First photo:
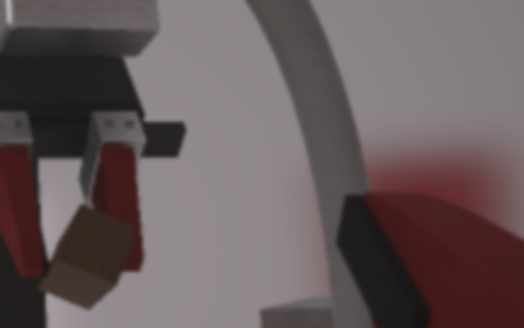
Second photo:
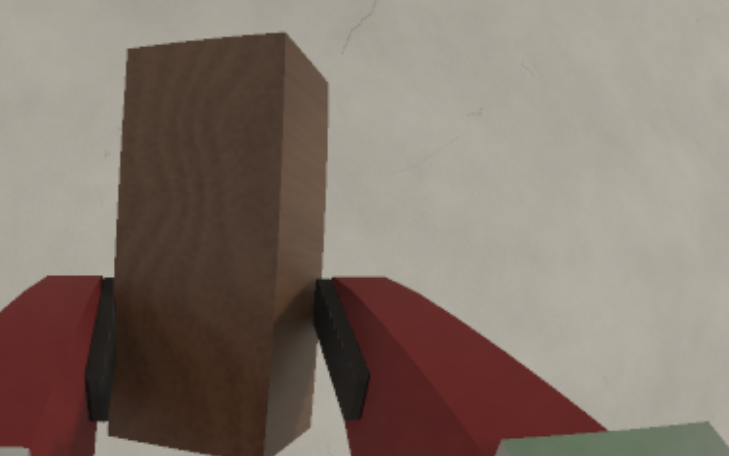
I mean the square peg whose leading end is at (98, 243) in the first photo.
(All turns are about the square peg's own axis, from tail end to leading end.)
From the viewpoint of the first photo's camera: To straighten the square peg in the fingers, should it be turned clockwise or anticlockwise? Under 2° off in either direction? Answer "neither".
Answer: anticlockwise
